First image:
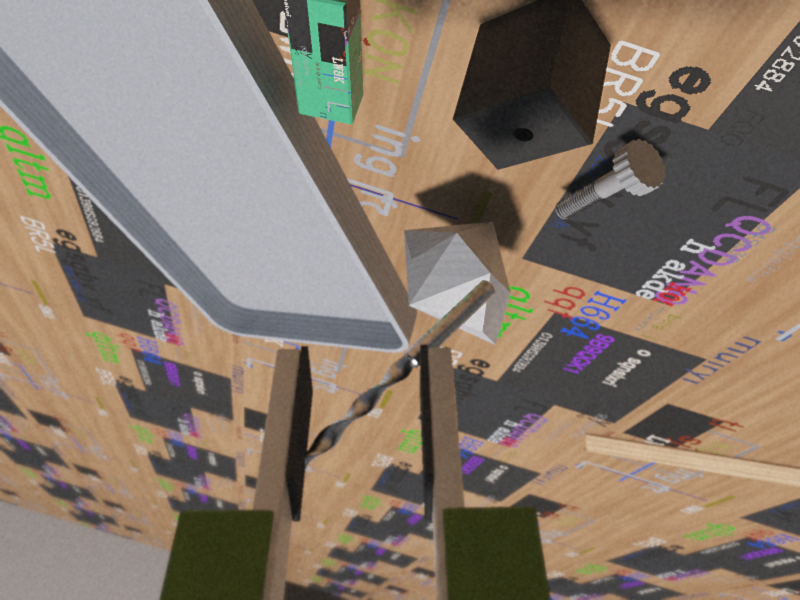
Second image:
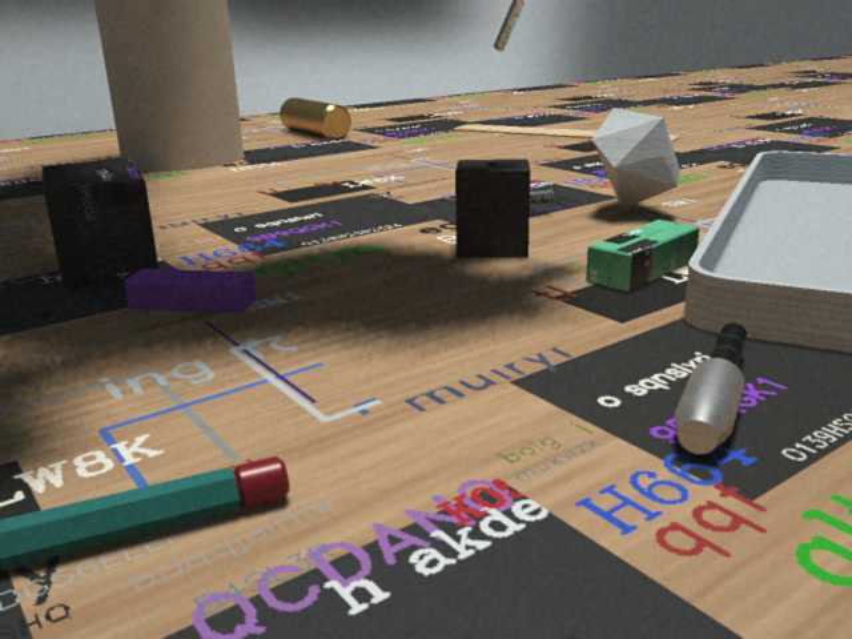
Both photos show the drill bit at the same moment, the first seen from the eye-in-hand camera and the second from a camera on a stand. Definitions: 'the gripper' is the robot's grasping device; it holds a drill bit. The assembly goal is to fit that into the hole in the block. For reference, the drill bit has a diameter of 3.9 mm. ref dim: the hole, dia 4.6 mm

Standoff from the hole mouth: 38 mm
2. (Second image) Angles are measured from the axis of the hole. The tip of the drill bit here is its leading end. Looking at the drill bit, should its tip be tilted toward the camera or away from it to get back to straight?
toward
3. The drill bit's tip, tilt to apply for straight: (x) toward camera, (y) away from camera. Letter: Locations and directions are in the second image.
x
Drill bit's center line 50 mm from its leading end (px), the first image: (312, 452)
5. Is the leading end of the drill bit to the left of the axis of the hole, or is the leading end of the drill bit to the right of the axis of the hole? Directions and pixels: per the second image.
Right
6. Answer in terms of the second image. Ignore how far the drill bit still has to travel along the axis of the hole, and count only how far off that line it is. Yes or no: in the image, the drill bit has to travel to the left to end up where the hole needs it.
Yes
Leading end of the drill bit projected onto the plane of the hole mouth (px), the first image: (522, 144)
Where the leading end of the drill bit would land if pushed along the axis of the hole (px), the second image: (497, 162)
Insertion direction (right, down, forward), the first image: [0.25, -0.86, 0.45]
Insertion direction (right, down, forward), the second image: [0.02, 0.93, 0.36]
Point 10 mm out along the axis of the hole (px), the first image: (515, 169)
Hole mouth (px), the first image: (523, 134)
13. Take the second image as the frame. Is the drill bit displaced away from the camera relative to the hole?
Yes
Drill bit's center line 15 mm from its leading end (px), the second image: (516, 7)
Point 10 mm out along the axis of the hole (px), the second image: (492, 134)
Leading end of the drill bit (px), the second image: (498, 48)
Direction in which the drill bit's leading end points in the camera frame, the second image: [-0.34, 0.69, 0.64]
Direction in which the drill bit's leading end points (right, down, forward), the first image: [0.70, -0.63, 0.34]
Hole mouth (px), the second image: (491, 163)
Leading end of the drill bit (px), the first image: (489, 286)
